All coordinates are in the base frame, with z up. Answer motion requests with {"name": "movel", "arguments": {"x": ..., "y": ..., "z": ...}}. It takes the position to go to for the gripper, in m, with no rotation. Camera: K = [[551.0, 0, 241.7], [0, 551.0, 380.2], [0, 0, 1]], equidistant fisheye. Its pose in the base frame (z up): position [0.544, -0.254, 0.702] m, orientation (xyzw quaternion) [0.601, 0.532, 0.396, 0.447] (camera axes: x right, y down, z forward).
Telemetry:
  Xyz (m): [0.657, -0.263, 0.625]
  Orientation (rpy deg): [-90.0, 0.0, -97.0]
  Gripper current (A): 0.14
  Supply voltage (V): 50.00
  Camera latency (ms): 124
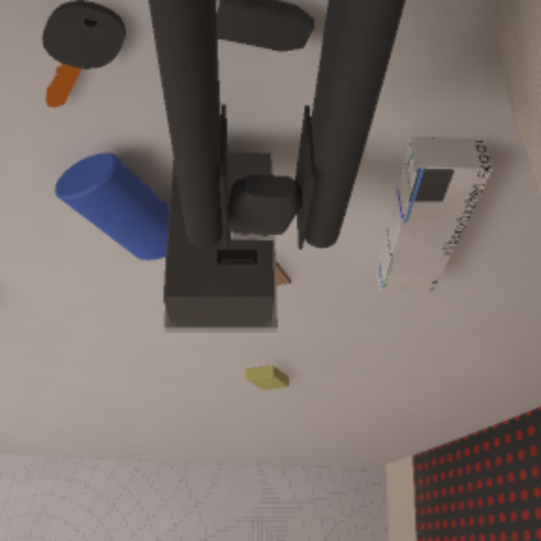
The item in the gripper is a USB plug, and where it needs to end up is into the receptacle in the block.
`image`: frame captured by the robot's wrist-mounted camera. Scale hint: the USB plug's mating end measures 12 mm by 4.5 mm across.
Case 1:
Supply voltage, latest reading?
50.00 V

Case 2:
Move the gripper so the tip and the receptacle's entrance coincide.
{"name": "movel", "arguments": {"x": 0.675, "y": -0.270, "z": 0.622}}
